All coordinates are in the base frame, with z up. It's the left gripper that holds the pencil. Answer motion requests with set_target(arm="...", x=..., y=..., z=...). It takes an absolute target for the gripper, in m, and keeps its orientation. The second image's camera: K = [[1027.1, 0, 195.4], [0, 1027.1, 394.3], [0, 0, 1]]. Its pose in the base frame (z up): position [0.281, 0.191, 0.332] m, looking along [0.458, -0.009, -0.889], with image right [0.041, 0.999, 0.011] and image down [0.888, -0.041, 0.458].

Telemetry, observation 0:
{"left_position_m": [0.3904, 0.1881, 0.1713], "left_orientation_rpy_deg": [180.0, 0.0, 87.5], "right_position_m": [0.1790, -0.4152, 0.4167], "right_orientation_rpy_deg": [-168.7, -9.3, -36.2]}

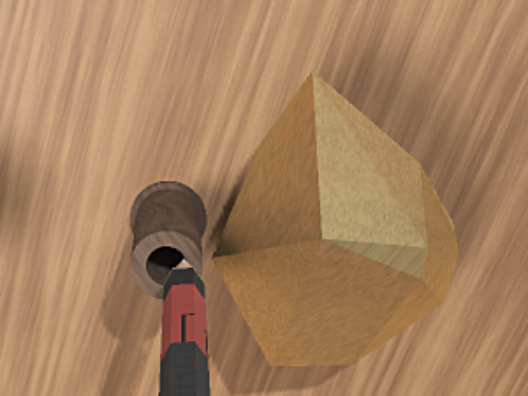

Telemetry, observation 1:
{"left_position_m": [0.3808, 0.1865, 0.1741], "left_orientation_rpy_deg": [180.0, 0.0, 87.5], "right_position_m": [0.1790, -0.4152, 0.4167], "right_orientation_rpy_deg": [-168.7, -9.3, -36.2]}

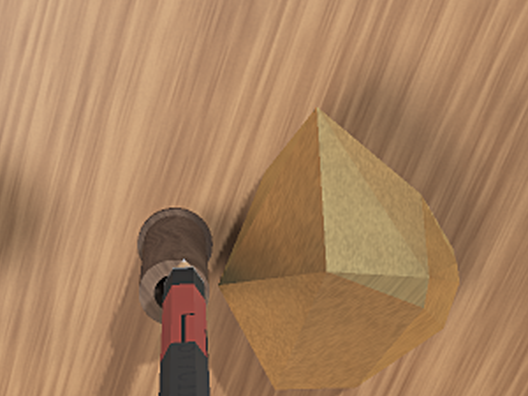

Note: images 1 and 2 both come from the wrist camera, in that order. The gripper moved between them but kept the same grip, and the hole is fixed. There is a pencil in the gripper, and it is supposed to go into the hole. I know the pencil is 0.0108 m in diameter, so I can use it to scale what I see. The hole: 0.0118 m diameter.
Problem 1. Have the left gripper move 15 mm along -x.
set_target(arm="left", x=0.3658, y=0.1865, z=0.1741)
